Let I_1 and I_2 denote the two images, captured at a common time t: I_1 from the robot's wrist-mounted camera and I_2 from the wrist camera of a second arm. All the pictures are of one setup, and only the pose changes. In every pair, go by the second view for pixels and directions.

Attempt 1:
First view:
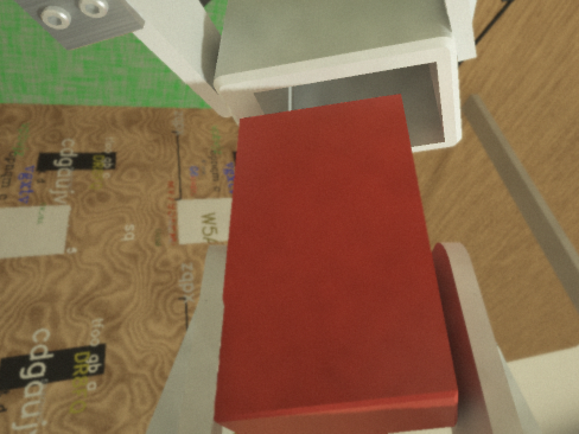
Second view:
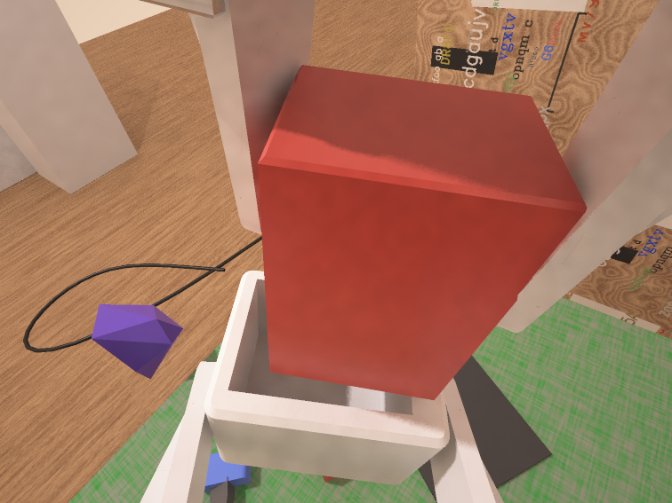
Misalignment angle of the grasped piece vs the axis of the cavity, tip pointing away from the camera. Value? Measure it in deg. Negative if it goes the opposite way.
1
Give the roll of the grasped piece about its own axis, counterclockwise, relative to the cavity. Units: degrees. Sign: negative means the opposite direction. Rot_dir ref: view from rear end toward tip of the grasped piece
-3
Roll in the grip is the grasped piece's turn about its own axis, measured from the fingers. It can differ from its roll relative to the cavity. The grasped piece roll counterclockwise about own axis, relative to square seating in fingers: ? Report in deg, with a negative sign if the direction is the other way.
15
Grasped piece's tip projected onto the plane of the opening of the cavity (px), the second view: (352, 343)
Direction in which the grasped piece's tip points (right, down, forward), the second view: [-0.07, 0.67, 0.74]
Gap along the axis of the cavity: 4.4 mm

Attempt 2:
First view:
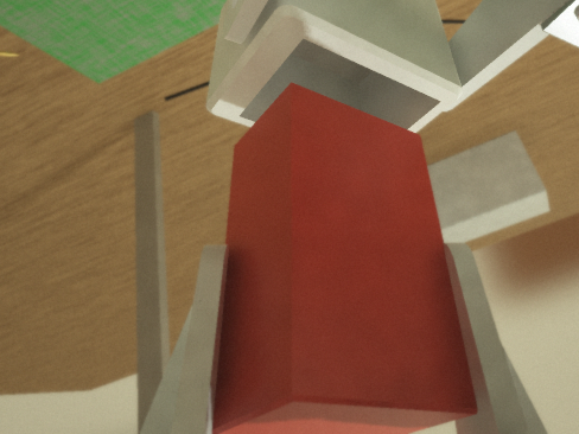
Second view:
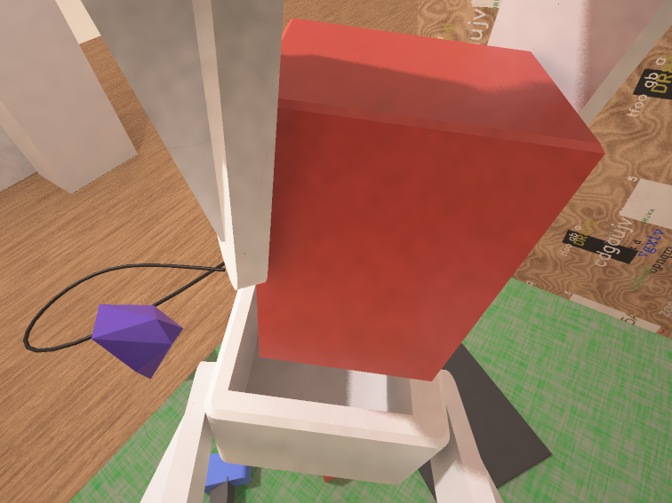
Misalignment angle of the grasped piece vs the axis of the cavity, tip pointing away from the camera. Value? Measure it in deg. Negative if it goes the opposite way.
0
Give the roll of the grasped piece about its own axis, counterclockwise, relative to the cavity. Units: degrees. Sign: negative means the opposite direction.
-1
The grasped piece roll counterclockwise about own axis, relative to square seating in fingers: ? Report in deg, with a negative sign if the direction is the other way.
-29
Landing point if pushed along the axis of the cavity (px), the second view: (341, 339)
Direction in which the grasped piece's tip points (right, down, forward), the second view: [-0.10, 0.68, 0.72]
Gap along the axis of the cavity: 10.1 mm

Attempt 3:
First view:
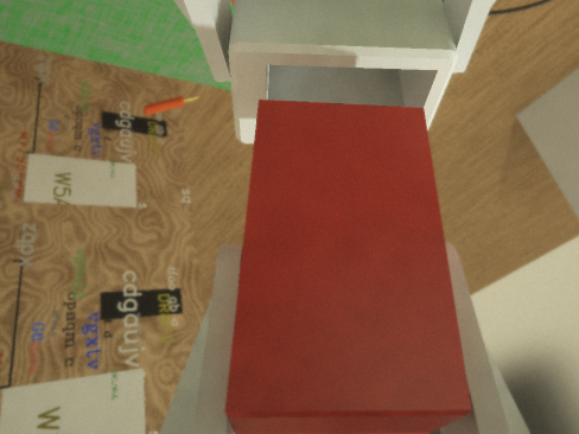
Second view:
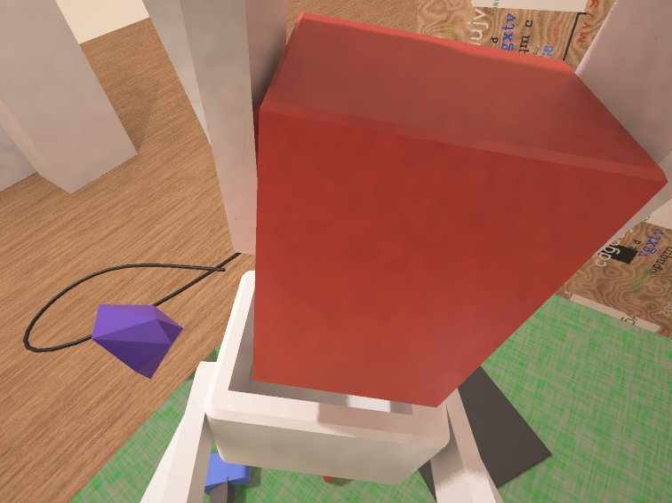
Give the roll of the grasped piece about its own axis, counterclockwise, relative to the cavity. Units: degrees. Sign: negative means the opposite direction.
0
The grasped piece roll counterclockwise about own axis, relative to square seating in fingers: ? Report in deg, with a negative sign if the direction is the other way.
0
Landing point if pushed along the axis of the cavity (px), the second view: (339, 361)
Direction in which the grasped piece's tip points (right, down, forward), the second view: [-0.14, 0.68, 0.72]
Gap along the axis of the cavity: 12.0 mm

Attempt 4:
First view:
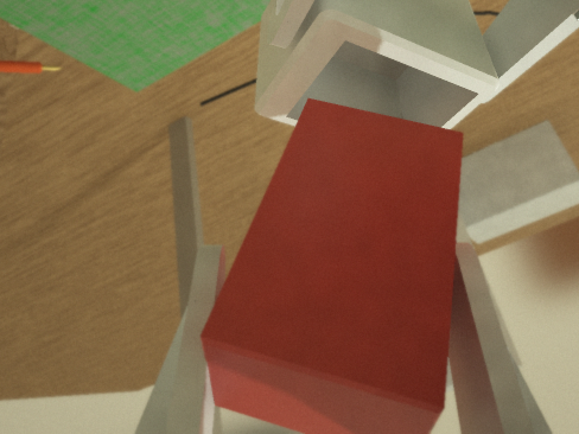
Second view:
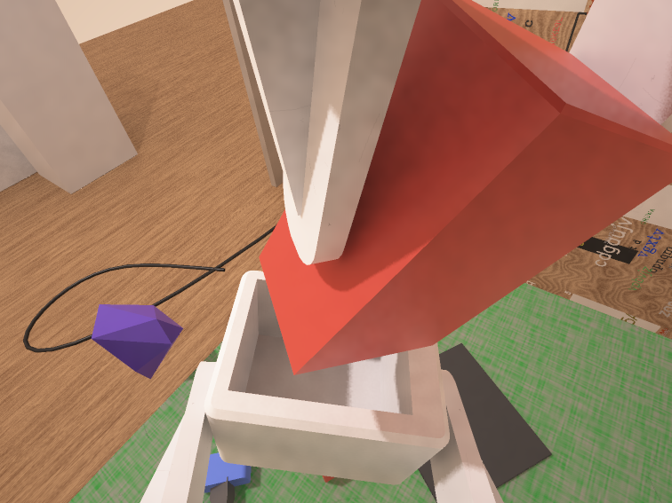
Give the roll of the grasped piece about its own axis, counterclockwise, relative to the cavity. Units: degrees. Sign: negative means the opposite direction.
27
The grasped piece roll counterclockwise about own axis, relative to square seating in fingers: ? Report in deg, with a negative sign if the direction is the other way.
1
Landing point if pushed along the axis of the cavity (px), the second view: (337, 338)
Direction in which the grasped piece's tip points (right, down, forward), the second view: [-0.42, 0.61, 0.66]
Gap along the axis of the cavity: 15.1 mm
